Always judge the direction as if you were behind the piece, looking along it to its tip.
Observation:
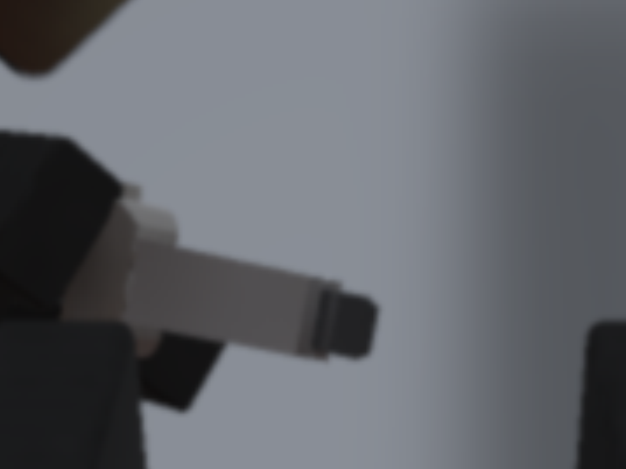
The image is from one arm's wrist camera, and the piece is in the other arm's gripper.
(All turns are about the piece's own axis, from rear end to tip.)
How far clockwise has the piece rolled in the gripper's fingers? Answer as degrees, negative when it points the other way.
24.5
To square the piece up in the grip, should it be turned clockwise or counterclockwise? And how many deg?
Counterclockwise, 24.5°
